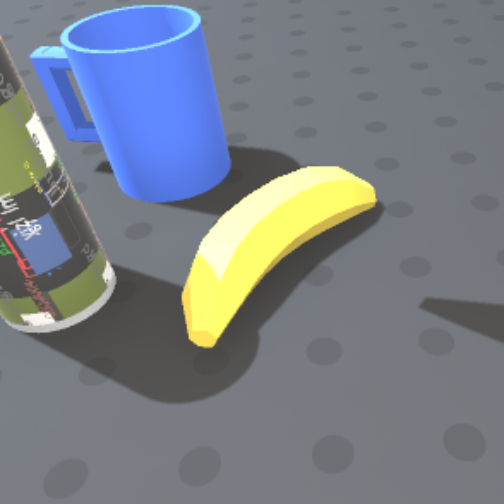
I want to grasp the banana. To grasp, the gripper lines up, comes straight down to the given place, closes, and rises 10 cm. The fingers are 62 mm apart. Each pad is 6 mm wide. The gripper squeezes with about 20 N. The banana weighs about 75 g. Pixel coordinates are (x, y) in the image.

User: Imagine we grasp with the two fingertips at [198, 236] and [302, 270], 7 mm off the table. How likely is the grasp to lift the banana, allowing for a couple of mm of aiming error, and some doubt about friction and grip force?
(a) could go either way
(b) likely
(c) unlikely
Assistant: b
